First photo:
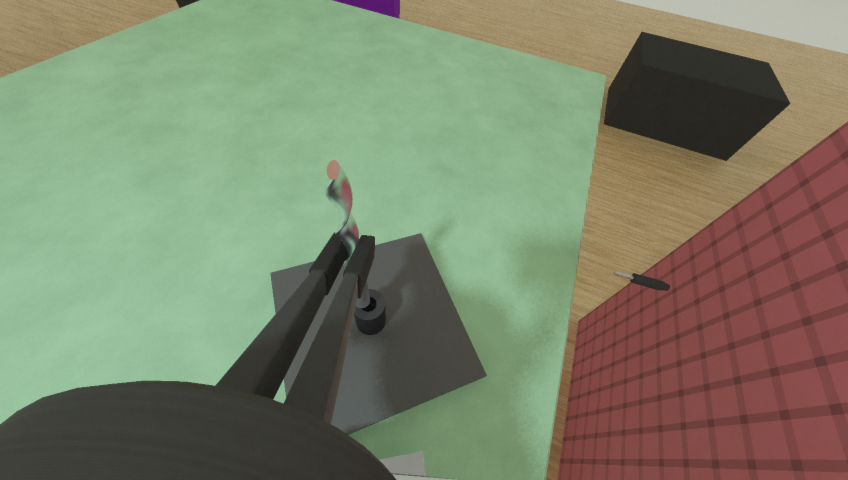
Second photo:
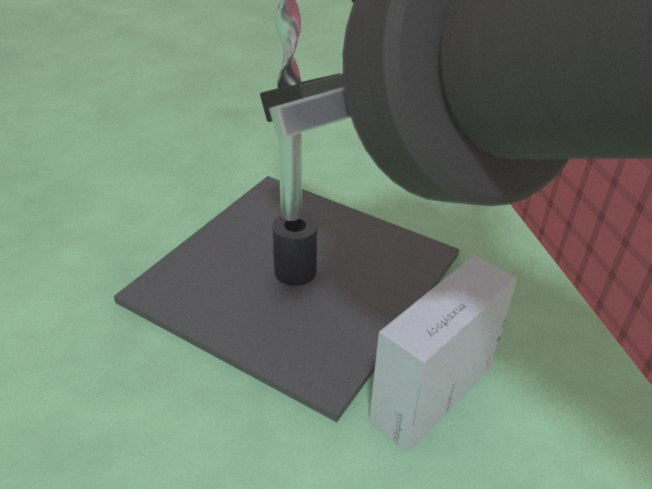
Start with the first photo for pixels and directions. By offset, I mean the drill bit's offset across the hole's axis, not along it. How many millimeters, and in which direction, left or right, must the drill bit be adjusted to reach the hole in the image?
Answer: 3.9 mm, right
